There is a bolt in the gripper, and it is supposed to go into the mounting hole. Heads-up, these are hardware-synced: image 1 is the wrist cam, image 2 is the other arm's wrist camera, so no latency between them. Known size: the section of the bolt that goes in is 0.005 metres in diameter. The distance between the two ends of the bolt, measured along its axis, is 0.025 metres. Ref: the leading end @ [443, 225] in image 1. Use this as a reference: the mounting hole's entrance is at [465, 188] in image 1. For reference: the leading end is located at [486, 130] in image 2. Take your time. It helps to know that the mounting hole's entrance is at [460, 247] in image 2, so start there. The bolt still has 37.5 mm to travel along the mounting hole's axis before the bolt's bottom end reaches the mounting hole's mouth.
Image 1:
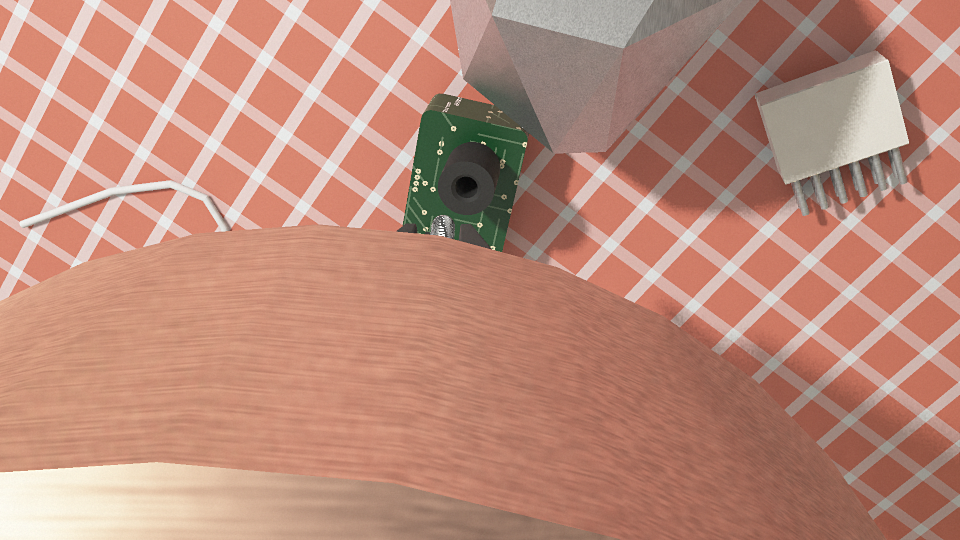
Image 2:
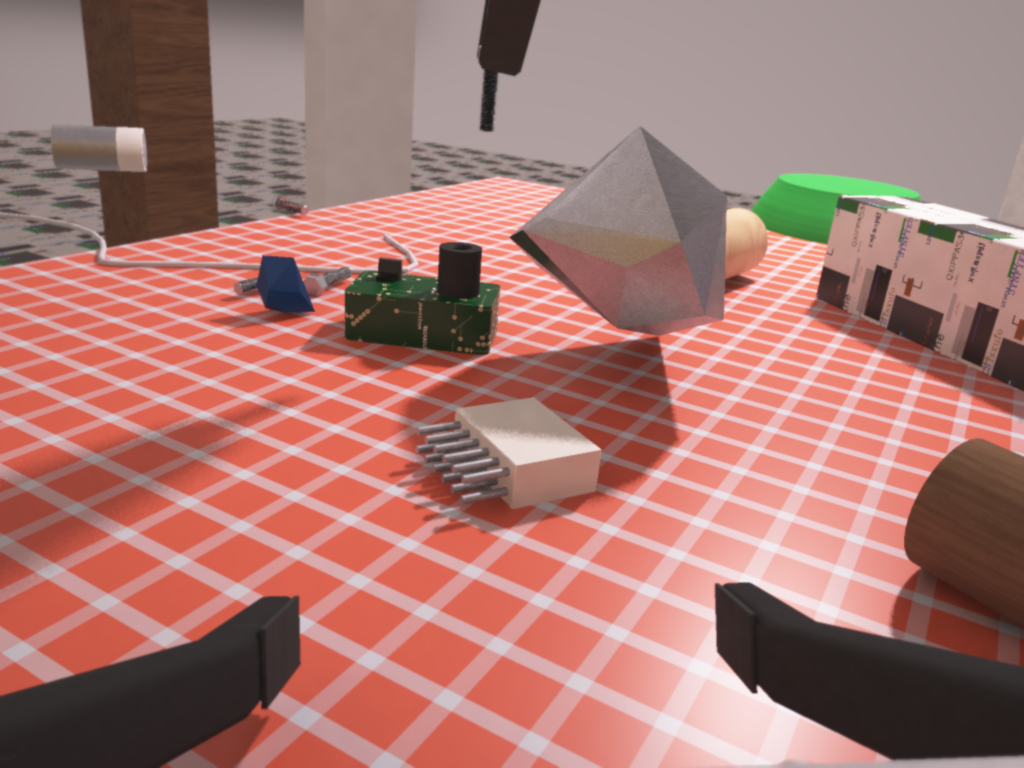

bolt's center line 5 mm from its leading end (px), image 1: [442, 234]
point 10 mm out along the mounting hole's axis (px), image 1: [460, 203]
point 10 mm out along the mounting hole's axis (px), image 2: [462, 216]
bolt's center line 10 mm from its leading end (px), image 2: [489, 97]
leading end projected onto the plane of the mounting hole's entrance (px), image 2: [478, 248]
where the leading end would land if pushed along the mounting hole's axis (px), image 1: [466, 166]

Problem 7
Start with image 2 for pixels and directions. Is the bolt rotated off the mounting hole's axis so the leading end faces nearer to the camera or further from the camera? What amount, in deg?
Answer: further, 6 degrees

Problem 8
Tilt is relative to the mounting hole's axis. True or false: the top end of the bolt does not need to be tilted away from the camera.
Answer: False

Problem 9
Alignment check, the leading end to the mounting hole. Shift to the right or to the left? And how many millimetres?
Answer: left, 5.9 mm

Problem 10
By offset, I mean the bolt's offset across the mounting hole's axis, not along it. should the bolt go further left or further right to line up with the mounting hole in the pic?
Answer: further left
